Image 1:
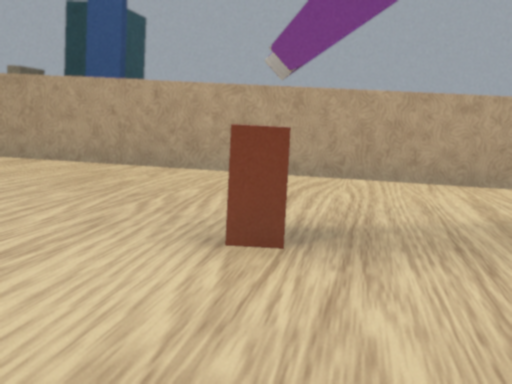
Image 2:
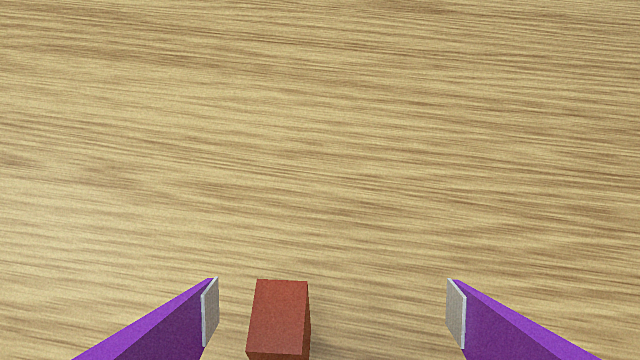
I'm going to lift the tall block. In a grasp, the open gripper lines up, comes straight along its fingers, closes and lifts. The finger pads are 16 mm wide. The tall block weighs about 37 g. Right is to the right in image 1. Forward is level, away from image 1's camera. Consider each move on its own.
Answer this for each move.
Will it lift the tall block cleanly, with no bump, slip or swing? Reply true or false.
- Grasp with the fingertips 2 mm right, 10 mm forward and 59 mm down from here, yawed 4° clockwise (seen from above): false
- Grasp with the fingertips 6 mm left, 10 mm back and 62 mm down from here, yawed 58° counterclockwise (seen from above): false
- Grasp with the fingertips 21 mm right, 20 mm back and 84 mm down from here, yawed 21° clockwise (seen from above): false
